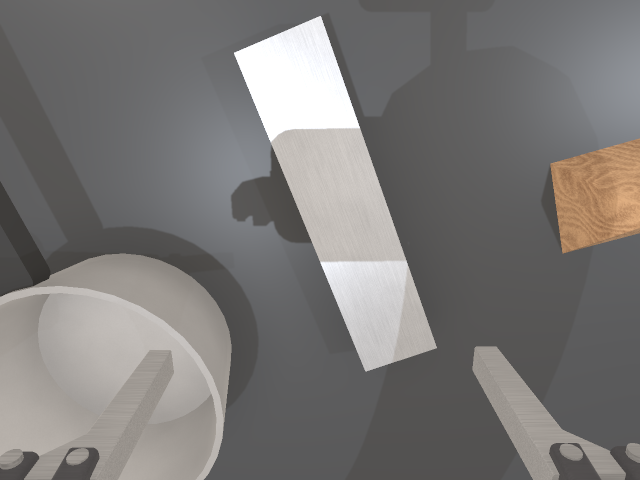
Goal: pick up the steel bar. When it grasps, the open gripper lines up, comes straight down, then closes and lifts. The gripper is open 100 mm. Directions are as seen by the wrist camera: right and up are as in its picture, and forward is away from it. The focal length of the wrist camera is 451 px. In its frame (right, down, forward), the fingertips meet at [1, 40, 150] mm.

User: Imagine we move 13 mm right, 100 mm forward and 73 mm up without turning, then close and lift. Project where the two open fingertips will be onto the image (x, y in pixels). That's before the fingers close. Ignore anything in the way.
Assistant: [254, 181] and [434, 179]

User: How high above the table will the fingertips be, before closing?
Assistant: 7 mm

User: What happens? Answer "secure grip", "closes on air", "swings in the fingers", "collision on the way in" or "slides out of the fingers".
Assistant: swings in the fingers
